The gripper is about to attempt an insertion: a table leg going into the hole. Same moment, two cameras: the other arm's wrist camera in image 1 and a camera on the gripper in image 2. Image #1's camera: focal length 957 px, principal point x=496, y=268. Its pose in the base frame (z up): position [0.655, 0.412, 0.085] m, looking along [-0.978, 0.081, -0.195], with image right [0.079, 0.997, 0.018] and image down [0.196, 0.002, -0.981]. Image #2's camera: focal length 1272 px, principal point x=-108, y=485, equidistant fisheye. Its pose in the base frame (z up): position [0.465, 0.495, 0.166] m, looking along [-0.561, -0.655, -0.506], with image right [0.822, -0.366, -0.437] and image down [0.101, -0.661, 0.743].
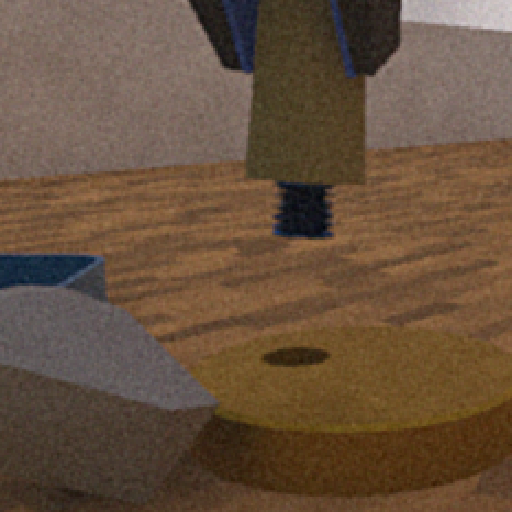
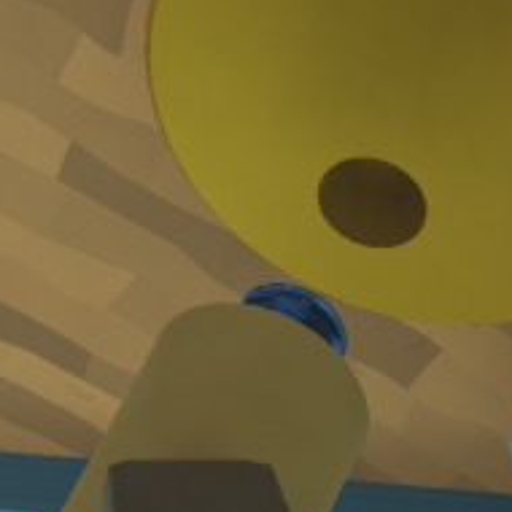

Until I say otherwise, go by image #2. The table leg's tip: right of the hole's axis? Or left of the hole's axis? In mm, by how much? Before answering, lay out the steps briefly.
Leading end at x=293, y=327, hole at x=371, y=203
Gap along the axis ≈ 30.0 mm
Pushed straight in, it lands at x=339, y=193
Its miss has a component of 33.6 px left
Scale that way ≈ 6.69 px/mm
Offset = 33.6 / 6.69 = 5.0 mm
Answer: 5.0 mm left

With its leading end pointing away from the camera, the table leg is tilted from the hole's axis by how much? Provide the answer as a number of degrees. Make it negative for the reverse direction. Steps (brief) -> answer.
If it were straight, the table leg would be seen about 45° from end-on
It's seen about 45° from end-on
Its back end leans 45 - 45 = 0°
Answer: 0

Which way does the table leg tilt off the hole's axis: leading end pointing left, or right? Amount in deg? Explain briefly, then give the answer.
Leading end at x=293, y=327
20 mm back along its center line: x=240, y=428
If it were straight, that would be at x=254, y=436
The difference has a component of 15.0 px left
At about 8.07 px/mm, that's 15.0 / 8.07 = 1.9 mm
Its back end leans asin(1.9 / 20) = 5° that way, so its leading end points right
Answer: 5° right
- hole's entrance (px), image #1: x=296, y=356
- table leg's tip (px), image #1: x=303, y=236
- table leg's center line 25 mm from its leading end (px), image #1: x=307, y=135
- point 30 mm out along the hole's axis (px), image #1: x=293, y=239
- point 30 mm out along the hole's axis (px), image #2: x=329, y=339
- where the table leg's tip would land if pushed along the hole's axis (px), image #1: x=305, y=351
